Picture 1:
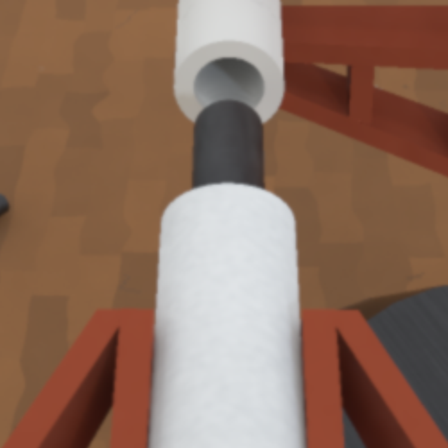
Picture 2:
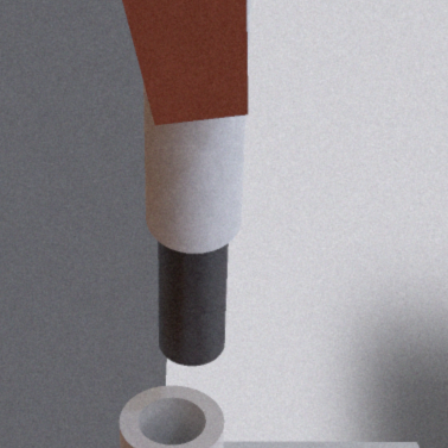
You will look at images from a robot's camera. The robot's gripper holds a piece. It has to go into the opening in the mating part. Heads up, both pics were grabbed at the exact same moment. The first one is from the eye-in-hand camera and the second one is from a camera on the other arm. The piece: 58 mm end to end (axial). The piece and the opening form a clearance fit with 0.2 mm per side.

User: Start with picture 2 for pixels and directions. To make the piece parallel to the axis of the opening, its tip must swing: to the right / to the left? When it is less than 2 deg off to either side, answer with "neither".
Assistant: neither
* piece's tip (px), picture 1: (228, 127)
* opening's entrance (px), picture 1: (229, 87)
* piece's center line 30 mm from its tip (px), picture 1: (227, 407)
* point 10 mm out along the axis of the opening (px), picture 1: (228, 160)
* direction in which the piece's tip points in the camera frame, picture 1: [0.00, -0.48, 0.88]
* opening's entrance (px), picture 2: (171, 420)
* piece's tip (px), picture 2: (191, 345)
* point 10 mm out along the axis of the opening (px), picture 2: (171, 326)
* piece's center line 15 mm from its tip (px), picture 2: (194, 181)
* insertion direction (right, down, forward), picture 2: [0.00, 0.79, 0.61]
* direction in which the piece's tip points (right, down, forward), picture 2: [0.00, 0.79, 0.61]
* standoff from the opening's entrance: 8.0 mm
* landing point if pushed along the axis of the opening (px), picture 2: (190, 420)
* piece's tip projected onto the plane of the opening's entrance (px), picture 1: (228, 70)
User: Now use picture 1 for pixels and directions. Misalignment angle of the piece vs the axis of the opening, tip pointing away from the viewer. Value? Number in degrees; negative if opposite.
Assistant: 0
